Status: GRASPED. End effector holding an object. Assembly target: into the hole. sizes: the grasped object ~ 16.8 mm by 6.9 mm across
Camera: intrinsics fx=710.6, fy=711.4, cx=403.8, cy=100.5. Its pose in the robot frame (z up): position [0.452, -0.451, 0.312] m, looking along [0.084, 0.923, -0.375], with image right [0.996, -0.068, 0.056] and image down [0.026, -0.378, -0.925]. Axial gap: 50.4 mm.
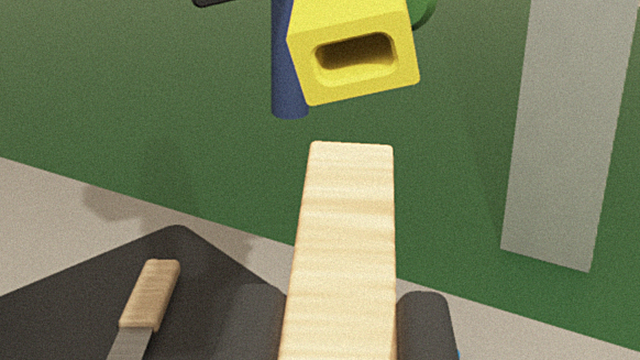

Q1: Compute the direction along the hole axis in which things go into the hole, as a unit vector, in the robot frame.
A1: [0.00, 0.99, 0.12]
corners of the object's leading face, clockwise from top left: (313, 142), (389, 146), (387, 168), (313, 164)
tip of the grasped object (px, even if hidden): (351, 155)
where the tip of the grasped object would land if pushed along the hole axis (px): (352, 51)
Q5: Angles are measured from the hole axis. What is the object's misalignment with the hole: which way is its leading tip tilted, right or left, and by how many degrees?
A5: Right, 1.9 degrees
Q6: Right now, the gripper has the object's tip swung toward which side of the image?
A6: Right
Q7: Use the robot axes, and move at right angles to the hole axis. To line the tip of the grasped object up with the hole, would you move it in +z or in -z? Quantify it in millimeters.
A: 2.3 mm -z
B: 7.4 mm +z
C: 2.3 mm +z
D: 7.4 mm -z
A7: A
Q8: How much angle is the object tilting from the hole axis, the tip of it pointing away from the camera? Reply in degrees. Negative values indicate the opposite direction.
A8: -1.1
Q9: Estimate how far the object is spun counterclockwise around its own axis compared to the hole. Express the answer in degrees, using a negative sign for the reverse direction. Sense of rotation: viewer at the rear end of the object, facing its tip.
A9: -16.8
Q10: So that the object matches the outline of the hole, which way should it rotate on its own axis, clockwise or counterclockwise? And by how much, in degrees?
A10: counterclockwise, 16.8 degrees
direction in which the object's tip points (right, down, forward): [-0.03, -0.50, 0.86]
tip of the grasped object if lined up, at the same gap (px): (354, 164)
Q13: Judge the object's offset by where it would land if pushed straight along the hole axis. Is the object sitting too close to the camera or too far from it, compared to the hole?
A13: Too close
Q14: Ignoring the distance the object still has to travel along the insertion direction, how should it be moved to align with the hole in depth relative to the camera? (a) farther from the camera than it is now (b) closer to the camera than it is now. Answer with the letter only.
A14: a
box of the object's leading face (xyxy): [313, 142, 389, 168]
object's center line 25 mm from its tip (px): (345, 236)
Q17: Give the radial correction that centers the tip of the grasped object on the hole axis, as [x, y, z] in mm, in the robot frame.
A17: [0.7, 0.3, -2.3]
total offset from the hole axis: 2.4 mm
